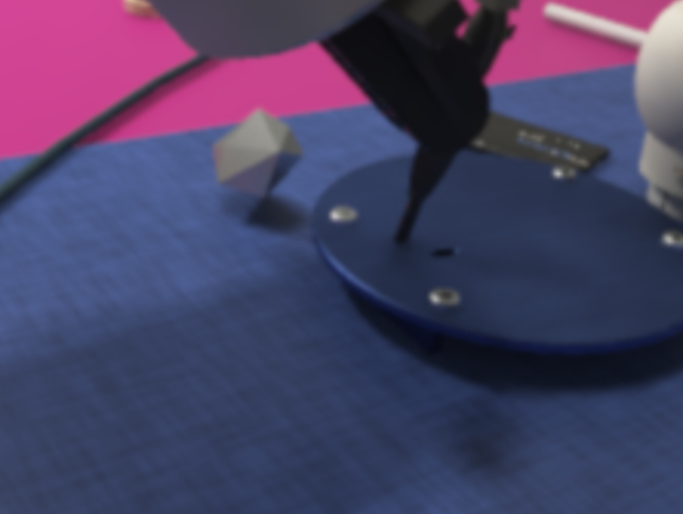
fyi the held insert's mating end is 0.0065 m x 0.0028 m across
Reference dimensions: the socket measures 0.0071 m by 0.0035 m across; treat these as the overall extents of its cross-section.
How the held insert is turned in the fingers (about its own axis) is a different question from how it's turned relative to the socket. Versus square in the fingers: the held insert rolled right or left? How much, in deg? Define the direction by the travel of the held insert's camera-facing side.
Hard to tell from this view: probably between 14° left and 39° right. A closer look or another angle would help.
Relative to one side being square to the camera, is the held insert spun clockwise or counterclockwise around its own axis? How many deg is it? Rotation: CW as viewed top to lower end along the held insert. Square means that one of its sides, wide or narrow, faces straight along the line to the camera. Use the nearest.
Hard to tell from this view: somewhere between 45° clockwise and 7° counterclockwise. A closer look or another angle would help.
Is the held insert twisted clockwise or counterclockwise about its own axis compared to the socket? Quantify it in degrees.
Hard to tell from this view: somewhere between 22° clockwise and 31° counterclockwise. I'd look again from closer, or from another side.
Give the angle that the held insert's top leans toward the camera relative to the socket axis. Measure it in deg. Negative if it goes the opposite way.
-3
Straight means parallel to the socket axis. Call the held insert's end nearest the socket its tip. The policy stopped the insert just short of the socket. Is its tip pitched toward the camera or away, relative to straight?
Its tip is pitched toward the camera.
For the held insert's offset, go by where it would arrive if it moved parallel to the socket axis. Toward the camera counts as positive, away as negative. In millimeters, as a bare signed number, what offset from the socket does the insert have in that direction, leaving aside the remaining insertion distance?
-2.4
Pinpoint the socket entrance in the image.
[443, 252]
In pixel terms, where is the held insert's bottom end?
[400, 239]
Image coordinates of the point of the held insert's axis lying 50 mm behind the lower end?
[479, 46]
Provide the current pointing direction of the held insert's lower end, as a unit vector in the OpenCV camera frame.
[-0.35, 0.87, 0.35]
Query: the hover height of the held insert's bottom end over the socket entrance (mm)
0.7 mm
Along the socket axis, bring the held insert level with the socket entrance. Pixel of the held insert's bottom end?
[400, 241]
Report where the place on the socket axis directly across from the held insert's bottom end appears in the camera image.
[443, 249]
